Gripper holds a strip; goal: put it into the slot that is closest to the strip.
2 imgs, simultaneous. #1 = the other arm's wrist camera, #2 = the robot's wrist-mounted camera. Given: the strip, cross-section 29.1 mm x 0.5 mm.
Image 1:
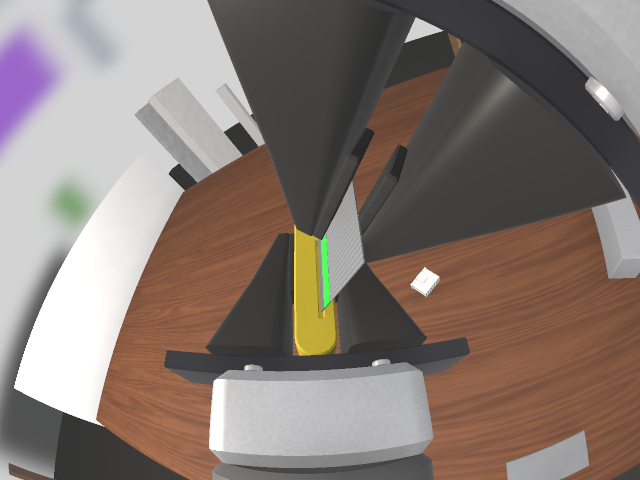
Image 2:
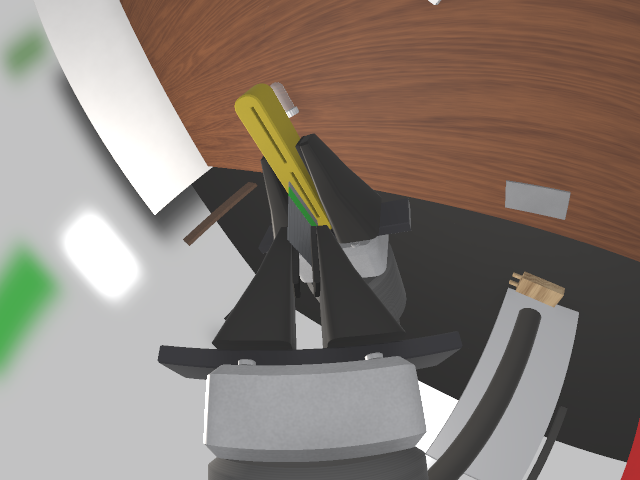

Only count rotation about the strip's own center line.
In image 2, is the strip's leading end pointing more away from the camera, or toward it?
Away

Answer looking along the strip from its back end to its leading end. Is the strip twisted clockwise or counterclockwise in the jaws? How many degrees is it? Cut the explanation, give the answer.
Counterclockwise, 26 degrees
